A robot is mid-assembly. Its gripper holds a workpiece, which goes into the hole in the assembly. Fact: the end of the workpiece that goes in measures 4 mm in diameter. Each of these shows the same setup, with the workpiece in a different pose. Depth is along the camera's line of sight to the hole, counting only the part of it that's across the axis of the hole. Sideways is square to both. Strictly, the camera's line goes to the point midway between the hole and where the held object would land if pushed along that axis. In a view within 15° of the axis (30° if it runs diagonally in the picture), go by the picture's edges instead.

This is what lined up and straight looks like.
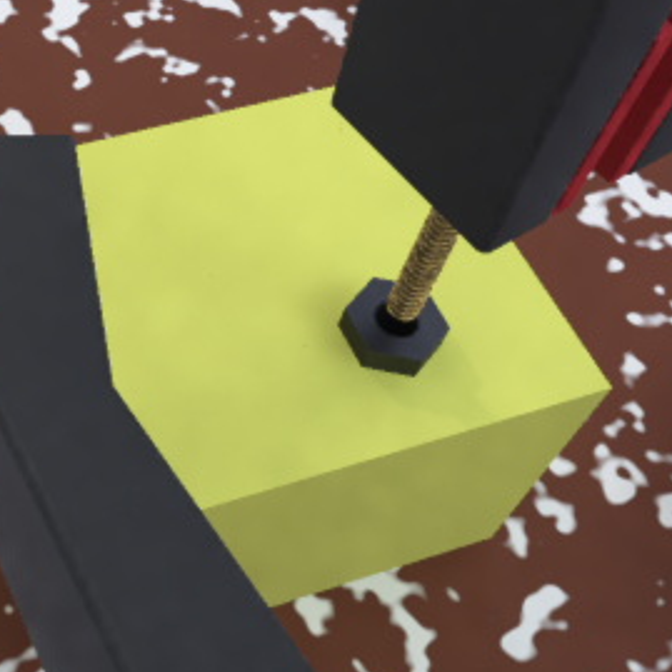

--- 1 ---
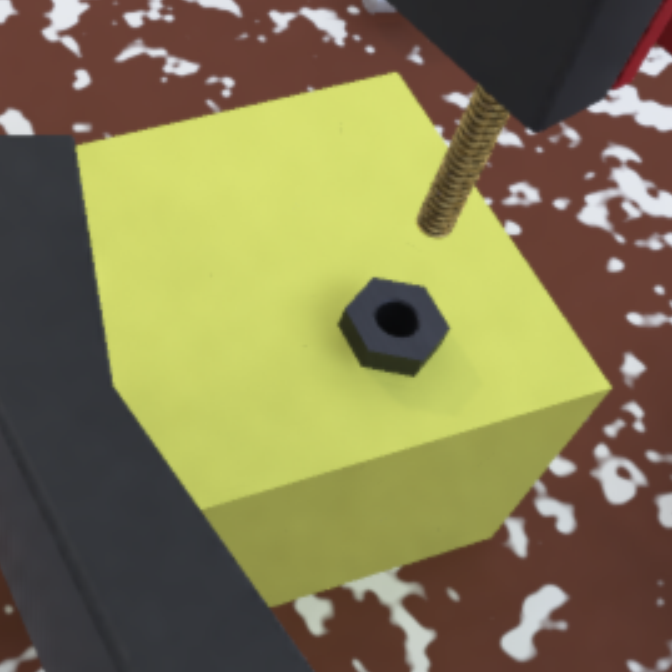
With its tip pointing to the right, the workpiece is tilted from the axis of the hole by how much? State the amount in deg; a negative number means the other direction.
0

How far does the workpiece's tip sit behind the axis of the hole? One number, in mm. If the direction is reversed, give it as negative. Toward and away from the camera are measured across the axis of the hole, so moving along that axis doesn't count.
-1
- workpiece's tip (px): [433, 225]

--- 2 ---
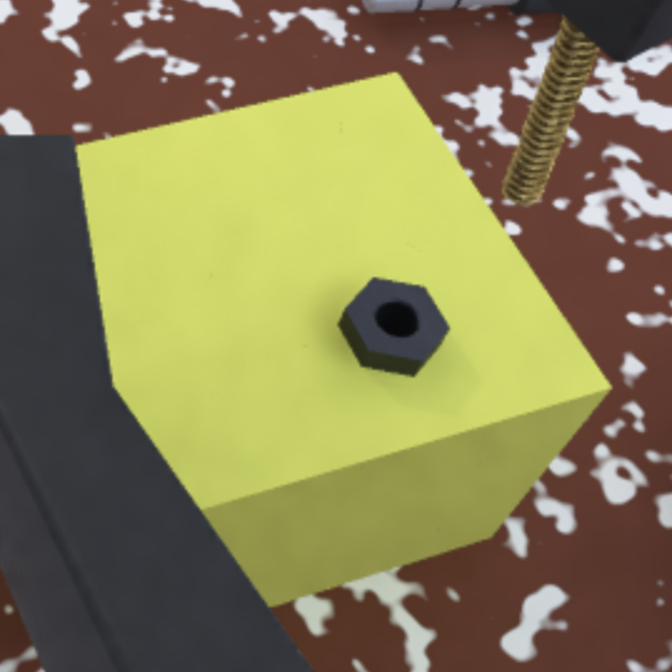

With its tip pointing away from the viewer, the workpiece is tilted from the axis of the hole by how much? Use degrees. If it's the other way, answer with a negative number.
-2

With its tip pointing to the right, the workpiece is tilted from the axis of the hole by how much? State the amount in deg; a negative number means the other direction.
6
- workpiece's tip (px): [520, 192]

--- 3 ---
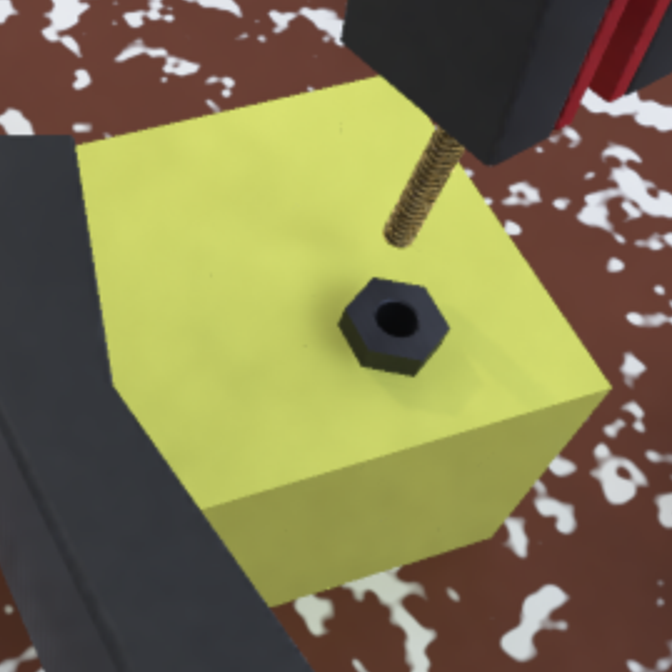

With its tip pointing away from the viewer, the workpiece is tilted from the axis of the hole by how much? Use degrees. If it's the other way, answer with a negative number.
1

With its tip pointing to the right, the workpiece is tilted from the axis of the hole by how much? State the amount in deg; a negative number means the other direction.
-2

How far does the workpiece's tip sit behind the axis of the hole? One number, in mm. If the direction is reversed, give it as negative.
10
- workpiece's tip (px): [397, 236]

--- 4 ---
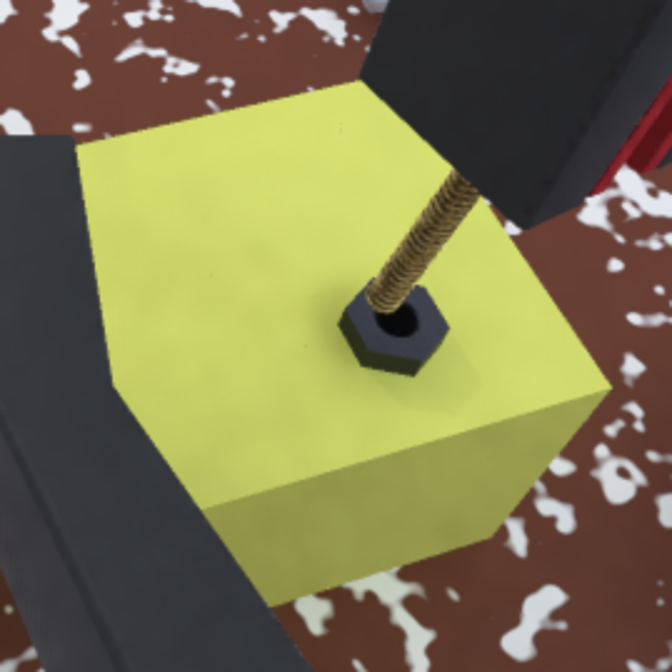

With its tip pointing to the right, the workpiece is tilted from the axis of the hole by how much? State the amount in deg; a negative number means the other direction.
-7

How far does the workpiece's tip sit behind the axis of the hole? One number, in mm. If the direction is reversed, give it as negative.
-3
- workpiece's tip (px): [381, 299]

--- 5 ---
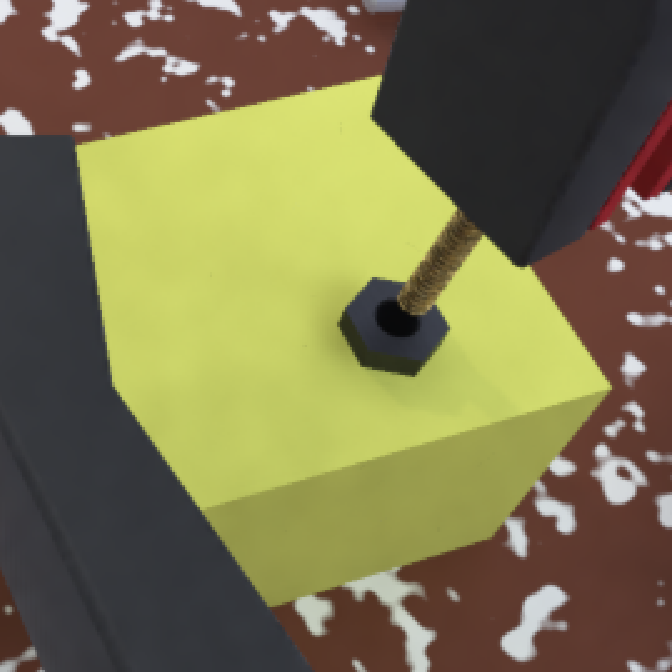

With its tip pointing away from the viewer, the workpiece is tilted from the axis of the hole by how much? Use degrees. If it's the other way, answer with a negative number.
1

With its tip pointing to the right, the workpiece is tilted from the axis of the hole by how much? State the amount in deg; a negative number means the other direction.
-5

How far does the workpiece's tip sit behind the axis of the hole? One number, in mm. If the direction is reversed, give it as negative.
3
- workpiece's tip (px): [413, 302]

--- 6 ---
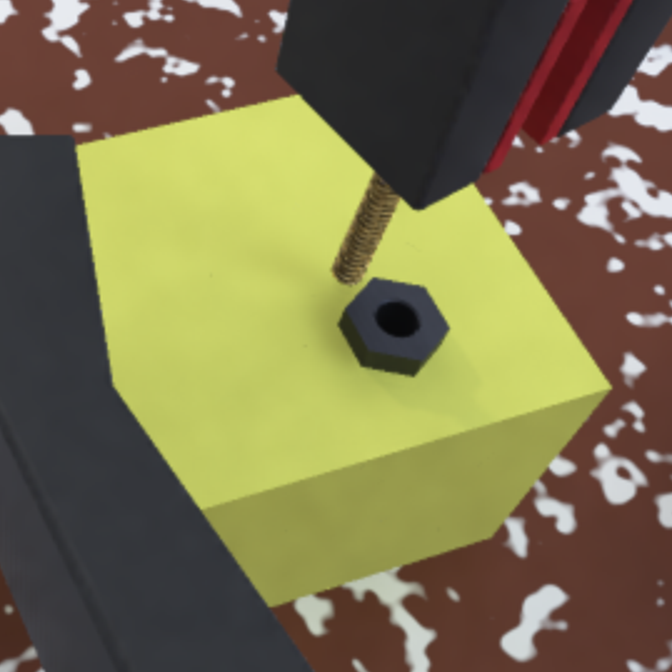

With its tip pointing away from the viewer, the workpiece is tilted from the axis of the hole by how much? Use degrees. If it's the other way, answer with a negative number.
-1

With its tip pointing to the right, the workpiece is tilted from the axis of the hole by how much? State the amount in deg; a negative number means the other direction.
-1

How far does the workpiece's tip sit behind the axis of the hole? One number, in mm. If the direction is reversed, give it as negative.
3
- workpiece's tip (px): [346, 273]
